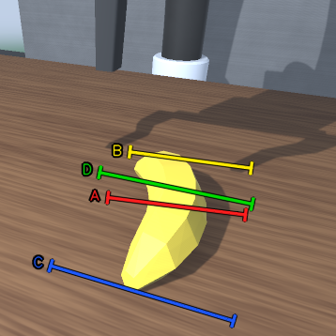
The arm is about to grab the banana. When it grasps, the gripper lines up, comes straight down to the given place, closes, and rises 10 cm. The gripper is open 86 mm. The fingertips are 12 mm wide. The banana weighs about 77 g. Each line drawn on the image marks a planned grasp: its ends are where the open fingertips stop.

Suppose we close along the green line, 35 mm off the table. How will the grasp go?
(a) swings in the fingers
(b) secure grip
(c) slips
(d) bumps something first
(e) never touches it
e
